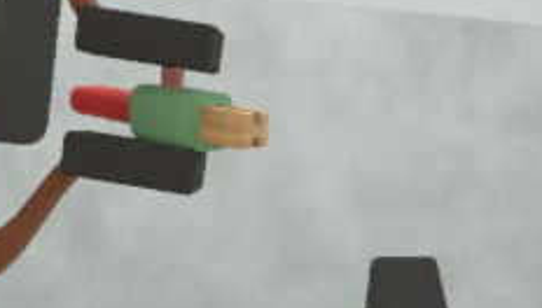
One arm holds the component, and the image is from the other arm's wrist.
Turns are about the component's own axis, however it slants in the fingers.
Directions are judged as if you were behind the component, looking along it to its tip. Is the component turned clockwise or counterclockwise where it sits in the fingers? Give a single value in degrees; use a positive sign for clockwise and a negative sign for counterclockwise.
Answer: 9
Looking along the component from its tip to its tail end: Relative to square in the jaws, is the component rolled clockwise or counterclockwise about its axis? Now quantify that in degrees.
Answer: counterclockwise, 9 degrees
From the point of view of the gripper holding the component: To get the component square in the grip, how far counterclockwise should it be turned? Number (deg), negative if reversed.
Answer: 9
